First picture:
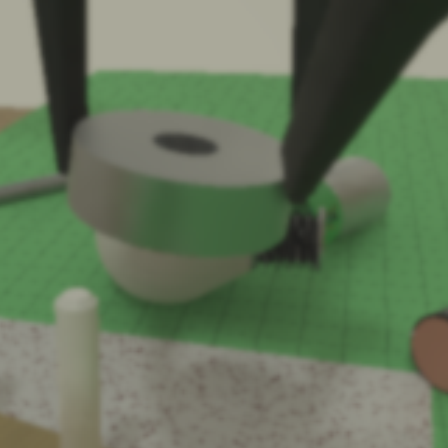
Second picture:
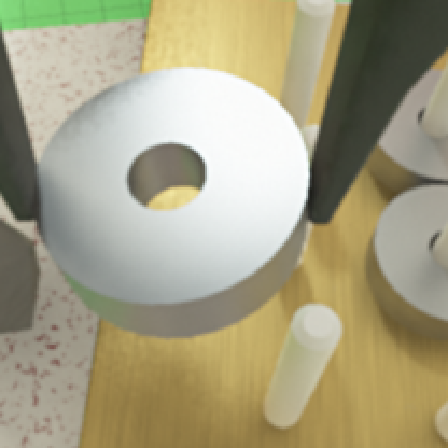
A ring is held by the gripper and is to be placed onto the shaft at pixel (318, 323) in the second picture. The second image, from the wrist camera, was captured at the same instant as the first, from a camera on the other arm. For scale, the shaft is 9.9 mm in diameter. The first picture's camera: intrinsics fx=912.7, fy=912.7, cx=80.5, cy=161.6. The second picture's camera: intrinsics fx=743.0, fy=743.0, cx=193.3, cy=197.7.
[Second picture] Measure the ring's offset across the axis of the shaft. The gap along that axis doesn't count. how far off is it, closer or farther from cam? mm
farther, 2 mm
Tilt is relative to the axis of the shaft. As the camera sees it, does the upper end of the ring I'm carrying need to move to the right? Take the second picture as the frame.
Yes
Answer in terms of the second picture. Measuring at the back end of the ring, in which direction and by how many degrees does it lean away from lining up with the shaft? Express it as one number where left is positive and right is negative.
+9°
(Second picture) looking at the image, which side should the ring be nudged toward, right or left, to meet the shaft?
right
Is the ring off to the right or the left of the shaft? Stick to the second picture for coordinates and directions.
It's off to the left.
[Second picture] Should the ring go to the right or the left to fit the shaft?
It should go to the right.
